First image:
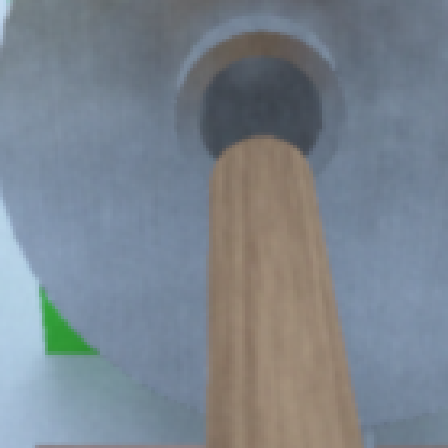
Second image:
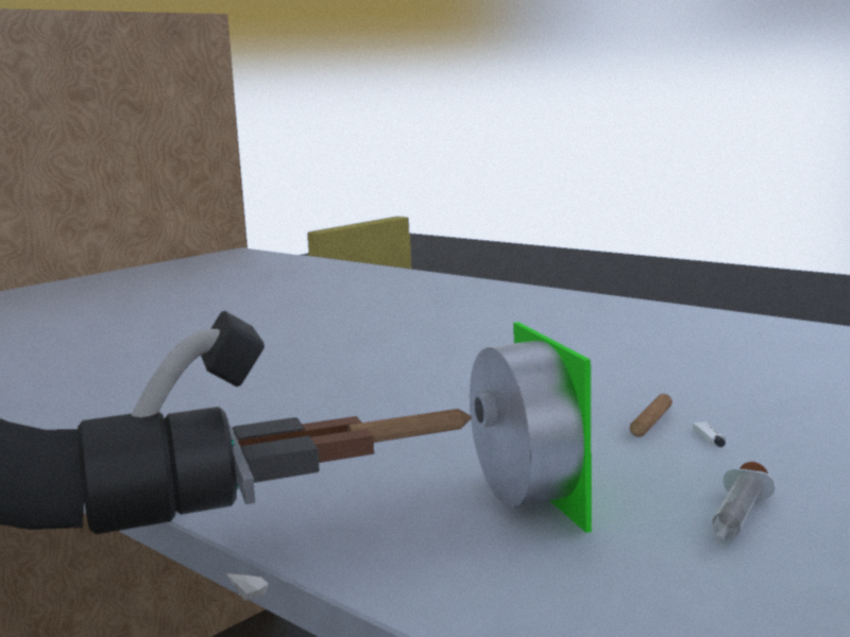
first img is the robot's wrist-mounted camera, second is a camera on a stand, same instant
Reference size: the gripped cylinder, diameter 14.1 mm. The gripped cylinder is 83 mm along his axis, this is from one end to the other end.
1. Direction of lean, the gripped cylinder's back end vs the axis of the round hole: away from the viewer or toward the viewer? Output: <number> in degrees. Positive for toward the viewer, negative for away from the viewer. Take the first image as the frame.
0

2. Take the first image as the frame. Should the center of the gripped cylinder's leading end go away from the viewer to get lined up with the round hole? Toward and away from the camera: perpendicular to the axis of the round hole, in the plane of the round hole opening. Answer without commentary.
no

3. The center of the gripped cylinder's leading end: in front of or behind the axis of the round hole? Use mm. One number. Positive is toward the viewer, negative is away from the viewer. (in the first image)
-4.1

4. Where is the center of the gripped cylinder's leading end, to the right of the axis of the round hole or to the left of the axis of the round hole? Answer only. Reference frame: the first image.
left
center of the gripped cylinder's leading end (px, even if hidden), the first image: (259, 162)
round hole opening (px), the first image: (260, 119)
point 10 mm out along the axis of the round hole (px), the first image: (263, 144)
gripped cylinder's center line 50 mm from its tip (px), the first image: (275, 351)
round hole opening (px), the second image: (479, 410)
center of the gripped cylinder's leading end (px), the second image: (470, 417)
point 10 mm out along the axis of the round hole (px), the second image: (465, 412)
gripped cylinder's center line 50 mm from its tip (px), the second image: (399, 428)
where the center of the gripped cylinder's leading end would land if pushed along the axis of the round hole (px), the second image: (479, 415)
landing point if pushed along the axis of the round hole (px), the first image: (258, 146)

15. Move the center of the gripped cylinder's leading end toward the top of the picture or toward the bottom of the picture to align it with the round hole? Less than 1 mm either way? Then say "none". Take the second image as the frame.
up

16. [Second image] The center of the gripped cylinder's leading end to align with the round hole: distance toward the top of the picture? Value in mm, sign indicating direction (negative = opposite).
+3.8

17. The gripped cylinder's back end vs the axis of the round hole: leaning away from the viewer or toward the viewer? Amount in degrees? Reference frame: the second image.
0 degrees
